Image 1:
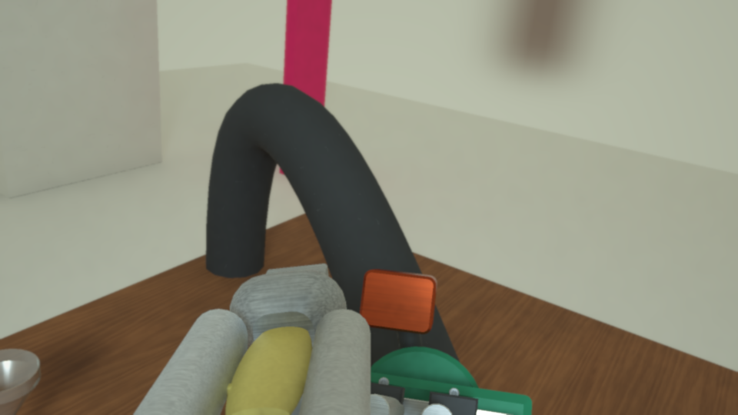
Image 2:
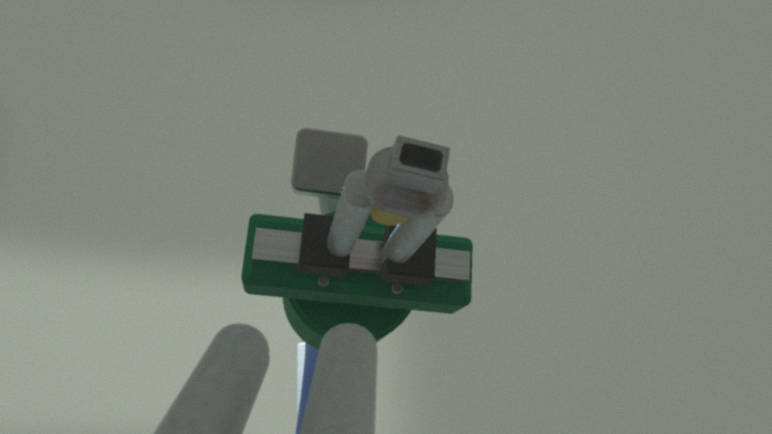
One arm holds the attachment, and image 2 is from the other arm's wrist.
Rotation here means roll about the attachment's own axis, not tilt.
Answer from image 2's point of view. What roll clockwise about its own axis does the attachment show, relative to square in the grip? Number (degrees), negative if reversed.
6
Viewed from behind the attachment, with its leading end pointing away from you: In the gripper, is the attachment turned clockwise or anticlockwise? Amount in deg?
anticlockwise, 6°
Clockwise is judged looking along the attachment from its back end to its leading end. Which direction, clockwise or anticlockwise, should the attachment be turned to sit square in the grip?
clockwise
